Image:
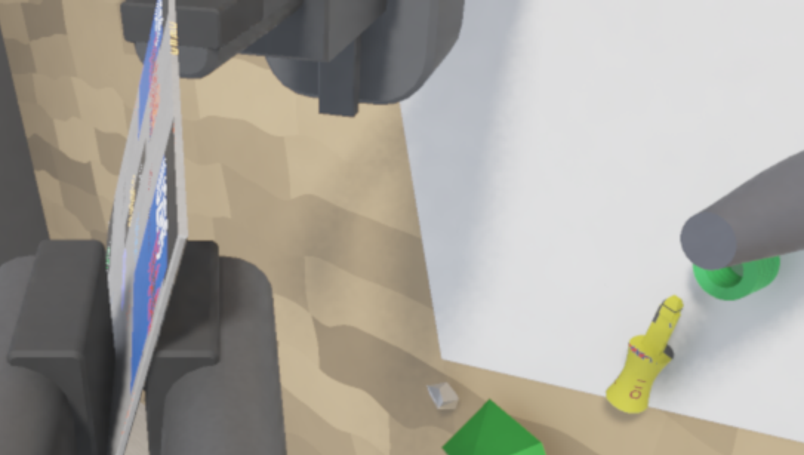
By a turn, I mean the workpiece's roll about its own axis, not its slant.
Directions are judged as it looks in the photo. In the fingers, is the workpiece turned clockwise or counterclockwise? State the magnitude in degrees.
clockwise, 15°

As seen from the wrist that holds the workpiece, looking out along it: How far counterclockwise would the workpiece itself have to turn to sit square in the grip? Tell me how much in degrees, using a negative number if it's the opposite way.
15

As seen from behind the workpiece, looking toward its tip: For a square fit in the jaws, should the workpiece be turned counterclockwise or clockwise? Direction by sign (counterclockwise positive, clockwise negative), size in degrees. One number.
15

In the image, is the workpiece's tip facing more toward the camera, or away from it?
away

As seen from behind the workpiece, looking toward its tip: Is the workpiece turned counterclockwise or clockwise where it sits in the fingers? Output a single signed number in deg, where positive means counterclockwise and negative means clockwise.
-15
